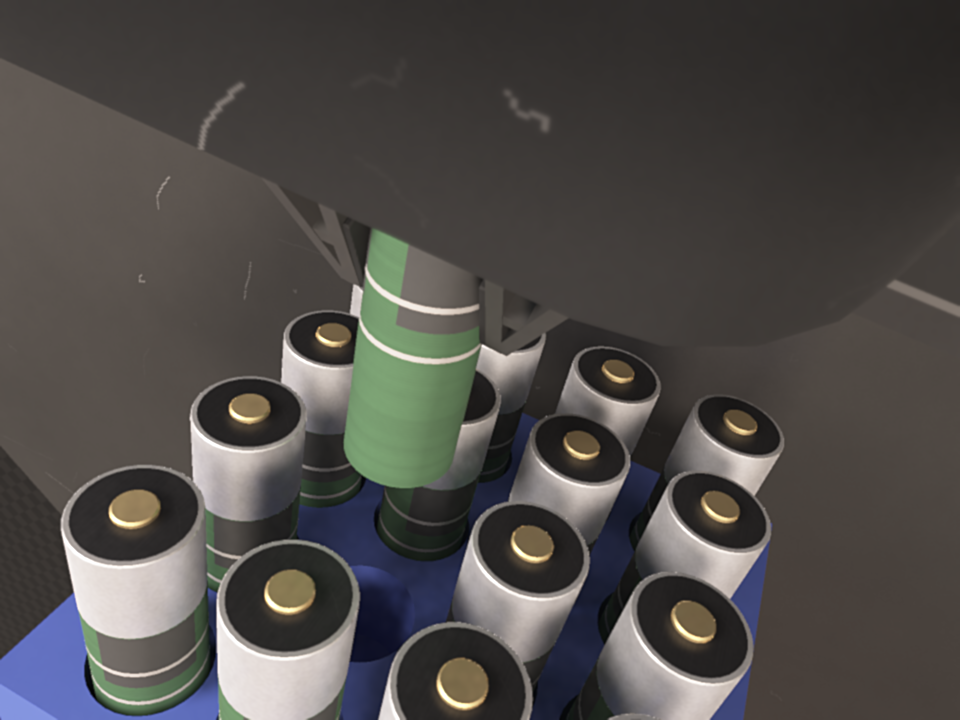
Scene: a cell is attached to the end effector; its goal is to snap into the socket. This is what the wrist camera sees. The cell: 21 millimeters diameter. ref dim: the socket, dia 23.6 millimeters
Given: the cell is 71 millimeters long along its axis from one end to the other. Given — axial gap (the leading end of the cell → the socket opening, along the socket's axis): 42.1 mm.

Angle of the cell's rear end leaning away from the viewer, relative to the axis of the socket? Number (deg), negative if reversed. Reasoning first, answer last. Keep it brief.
Leading end at [399, 447]
30 mm back along its center line: [423, 320]
If it were straight, that would be at [423, 320]
The difference has a component of 0.4 px away from the viewer
At about 3.45 px/mm, that's 0.4 / 3.45 = 0.1 mm
Its rear end leans asin(0.1 / 30) = 0° that way
Answer: 0
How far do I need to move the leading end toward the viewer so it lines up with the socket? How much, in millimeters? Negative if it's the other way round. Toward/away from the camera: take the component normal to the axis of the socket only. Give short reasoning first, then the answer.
Leading end at [399, 447], socket at [360, 611]
Gap along the axis ≈ 42.1 mm
Pushed straight in, it lands at [374, 580]
Its miss has a component of 32.4 px away from the viewer
Scale that way ≈ 3.96 px/mm
Offset = 32.4 / 3.96 = 8.2 mm
Answer: 8.2
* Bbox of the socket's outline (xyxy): [304, 565, 414, 662]
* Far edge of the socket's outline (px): [368, 566]
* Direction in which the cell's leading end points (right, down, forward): [-0.20, 0.78, 0.60]
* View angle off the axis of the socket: 34°
